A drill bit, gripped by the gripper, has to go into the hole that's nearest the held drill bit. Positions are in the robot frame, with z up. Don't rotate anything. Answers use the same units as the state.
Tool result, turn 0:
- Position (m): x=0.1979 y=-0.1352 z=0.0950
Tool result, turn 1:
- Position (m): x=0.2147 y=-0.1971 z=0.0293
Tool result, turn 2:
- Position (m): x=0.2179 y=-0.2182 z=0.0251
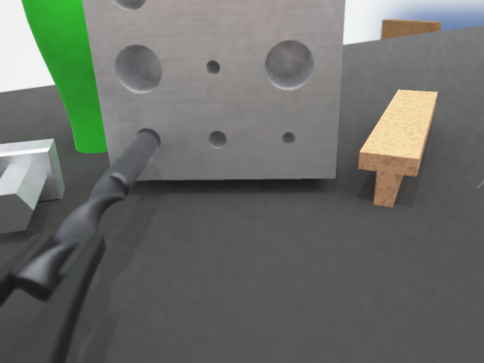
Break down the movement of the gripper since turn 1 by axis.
x=0.0032 y=-0.0211 z=-0.0042
